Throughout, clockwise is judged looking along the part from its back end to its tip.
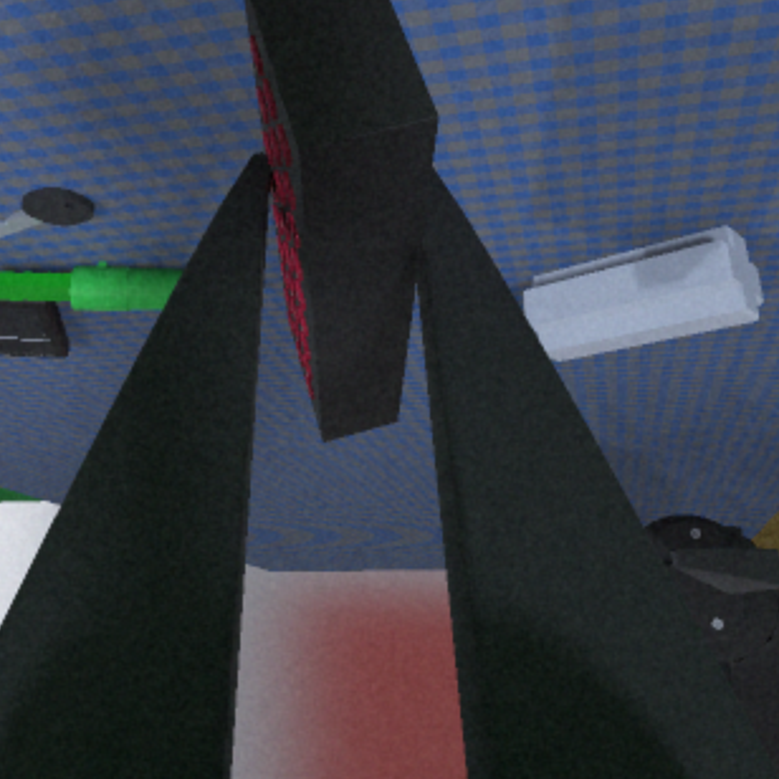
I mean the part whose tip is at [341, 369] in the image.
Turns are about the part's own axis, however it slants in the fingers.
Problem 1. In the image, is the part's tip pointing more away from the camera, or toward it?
Away
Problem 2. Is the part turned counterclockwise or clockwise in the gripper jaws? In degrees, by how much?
16 deg counterclockwise
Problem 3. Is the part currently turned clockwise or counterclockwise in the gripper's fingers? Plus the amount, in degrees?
16 deg counterclockwise
